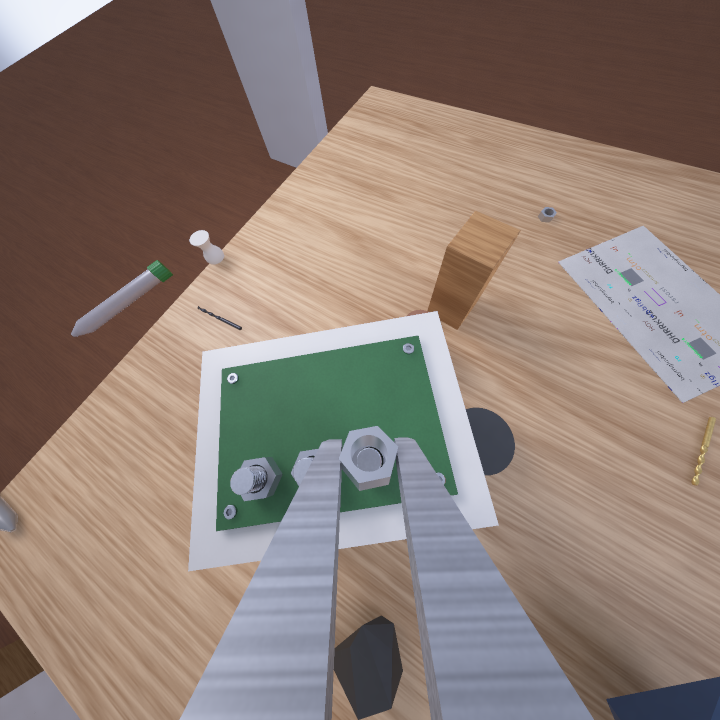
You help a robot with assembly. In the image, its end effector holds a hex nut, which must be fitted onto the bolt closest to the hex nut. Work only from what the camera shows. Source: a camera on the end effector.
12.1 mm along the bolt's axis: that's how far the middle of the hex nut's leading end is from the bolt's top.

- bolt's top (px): (368, 461)
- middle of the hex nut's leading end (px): (368, 462)
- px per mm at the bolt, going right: 3.3
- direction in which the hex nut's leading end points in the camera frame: [0.02, 0.64, 0.76]
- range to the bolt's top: 8.6 cm
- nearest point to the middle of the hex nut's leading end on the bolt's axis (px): (366, 462)
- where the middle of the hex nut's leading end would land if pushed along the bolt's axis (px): (370, 461)
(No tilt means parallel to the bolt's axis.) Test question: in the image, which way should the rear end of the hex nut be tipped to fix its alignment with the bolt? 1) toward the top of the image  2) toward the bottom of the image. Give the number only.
2
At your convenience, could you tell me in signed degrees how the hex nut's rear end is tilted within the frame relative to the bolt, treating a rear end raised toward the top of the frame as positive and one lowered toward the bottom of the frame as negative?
+20°
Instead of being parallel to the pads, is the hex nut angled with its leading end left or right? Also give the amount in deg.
0°
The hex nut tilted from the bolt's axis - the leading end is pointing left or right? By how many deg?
left, 3°
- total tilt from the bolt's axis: 21°
